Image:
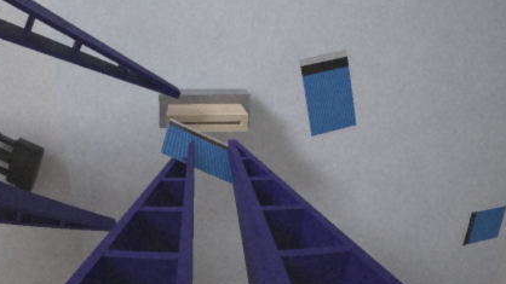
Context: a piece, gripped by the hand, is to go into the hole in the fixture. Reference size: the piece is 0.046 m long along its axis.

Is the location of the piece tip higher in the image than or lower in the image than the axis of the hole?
Lower

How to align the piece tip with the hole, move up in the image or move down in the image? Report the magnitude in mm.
Up, 2 mm

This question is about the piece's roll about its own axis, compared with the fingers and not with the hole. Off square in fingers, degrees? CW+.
+25°

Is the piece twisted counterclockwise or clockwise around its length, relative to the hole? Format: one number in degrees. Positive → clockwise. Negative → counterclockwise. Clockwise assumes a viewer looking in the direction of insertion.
25

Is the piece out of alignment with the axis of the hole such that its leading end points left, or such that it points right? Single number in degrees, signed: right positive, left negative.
1
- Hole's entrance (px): [207, 123]
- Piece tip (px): [201, 132]
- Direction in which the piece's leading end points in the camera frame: [0.00, -0.16, 0.99]

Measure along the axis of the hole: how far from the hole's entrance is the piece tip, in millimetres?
Hard to tell from nearly end-on: roughly 4 to 22 mm. A look from the side would settle it.
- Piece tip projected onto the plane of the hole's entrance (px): [200, 128]
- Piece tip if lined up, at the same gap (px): [208, 127]
